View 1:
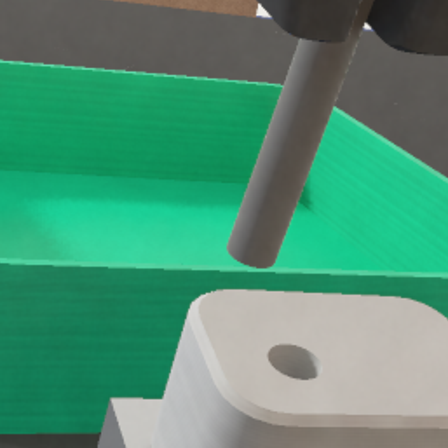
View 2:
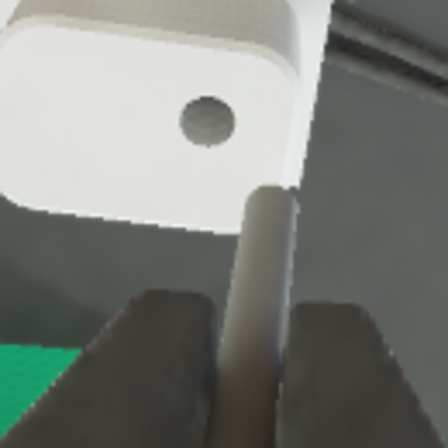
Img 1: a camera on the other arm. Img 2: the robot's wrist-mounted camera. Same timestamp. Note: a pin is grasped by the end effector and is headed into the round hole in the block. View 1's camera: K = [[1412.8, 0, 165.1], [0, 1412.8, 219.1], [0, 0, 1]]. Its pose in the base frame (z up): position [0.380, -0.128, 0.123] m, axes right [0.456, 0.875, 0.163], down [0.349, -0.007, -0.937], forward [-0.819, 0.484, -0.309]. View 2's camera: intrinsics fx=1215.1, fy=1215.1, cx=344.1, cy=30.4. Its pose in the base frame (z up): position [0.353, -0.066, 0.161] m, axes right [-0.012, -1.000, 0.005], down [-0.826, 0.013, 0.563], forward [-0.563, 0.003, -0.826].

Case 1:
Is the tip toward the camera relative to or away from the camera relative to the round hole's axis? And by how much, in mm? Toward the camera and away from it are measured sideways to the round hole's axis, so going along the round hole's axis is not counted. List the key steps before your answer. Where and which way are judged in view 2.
View 2: tip at x=271, y=207, round hole at x=207, y=122
View 1: tip at x=251, y=253, round hole at x=294, y=361
Let g be the gap along the axis, d the offset away from view 2's camera, and s the offset to the right in view 2
s ≈ 6.4 mm
In view 2 it looks 6.7 mm out along the axis: 0.43 g + 0.9 d - 0.06 s = 6.7
In view 1 it looks 7.8 mm out along the axis: 0.82 g + 0.47 d - 0.31 s = 7.8
Solving: g = 10.2 mm, d = 3.0 mm
So: Away, 3.0 mm

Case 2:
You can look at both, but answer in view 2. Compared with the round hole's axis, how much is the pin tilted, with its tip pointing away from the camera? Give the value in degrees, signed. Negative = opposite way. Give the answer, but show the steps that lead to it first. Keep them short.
If it were straight, the pin would be seen about 29° from end-on
It's seen about 30° from end-on
Its rear end leans 30 - 29 = 1° away from the camera, so its tip points toward the camera
So: -1

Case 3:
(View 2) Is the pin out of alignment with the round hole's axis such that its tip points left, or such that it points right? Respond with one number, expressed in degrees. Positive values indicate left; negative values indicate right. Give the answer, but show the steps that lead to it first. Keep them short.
Tip at x=271, y=207
30 mm back along its center line: x=240, y=438
If it were straight, that would be at x=266, y=436
The difference has a component of 25.5 px left
At about 15.44 px/mm, that's 25.5 / 15.44 = 1.7 mm
Its rear end leans asin(1.7 / 30) = 3° that way, so its tip points right
So: -3
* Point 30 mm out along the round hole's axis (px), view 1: x=392, y=81
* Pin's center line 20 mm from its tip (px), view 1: x=322, y=56
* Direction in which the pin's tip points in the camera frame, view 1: [-0.27, 0.84, 0.48]
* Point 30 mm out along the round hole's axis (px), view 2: x=182, y=301
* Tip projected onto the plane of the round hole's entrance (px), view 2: x=272, y=154
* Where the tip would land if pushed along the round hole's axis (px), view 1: x=223, y=343

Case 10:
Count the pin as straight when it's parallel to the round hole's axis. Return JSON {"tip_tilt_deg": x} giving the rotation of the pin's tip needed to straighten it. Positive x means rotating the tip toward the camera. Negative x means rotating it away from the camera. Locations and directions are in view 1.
{"tip_tilt_deg": -2}

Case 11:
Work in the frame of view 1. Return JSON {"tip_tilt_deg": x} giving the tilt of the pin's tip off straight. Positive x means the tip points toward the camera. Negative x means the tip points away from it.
{"tip_tilt_deg": 2}
